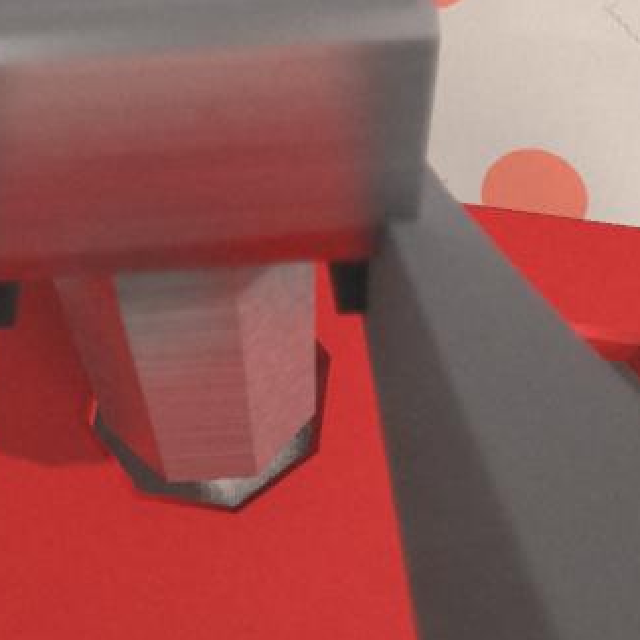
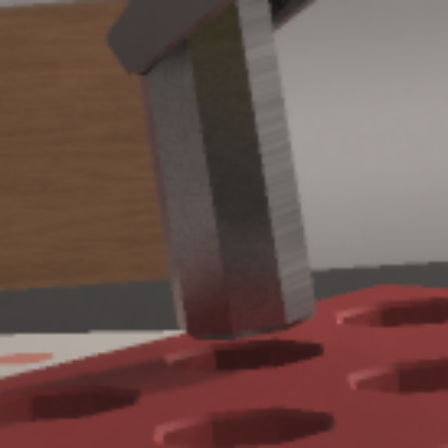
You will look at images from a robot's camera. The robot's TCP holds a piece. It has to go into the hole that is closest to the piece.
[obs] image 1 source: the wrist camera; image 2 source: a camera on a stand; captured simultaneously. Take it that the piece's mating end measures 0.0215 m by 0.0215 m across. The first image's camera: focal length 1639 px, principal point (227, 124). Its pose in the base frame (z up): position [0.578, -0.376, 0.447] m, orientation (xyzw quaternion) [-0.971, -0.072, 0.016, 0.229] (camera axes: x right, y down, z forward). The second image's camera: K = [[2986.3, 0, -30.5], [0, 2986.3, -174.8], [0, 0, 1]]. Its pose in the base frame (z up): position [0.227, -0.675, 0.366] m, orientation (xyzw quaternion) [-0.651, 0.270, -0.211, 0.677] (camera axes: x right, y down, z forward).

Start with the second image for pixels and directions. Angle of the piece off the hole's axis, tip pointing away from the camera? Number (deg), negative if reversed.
+1
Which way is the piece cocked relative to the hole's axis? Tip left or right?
right
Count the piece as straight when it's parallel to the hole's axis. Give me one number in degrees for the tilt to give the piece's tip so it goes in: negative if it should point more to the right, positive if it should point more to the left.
+4°
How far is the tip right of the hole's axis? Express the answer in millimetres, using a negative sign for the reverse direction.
+1
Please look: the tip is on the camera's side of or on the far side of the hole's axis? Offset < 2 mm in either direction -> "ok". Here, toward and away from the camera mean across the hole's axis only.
ok
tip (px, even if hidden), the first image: (208, 381)
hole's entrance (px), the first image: (204, 386)
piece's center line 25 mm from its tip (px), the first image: (192, 286)
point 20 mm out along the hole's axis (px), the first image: (202, 322)
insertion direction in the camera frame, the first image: [0.00, 0.45, 0.89]
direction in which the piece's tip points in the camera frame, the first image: [0.05, 0.48, 0.87]
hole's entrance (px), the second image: (243, 355)
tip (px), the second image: (248, 325)
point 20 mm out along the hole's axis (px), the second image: (232, 233)
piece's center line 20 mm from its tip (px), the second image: (229, 204)
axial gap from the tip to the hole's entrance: 5 mm
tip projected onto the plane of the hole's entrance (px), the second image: (250, 354)
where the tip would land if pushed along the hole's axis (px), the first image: (209, 395)
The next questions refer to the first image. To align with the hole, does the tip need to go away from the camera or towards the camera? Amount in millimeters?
1 mm away
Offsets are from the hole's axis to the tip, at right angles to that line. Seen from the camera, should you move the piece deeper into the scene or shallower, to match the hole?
Deeper
